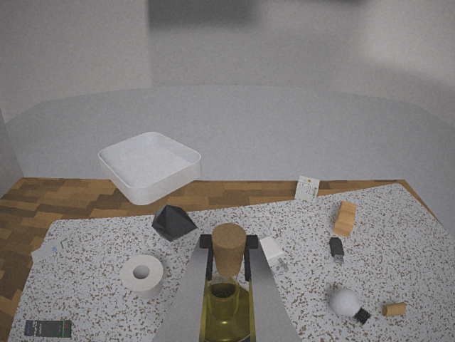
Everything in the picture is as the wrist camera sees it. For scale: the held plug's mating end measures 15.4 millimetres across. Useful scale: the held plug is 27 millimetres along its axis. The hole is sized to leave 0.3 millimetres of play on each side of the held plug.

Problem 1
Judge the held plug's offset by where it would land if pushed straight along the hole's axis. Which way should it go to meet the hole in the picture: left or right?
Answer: Left

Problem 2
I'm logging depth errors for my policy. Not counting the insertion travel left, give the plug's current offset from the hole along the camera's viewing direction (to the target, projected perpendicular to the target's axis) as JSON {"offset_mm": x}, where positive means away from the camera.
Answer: {"offset_mm": 3.7}

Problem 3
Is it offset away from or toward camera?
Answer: Away

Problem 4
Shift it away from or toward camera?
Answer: Toward
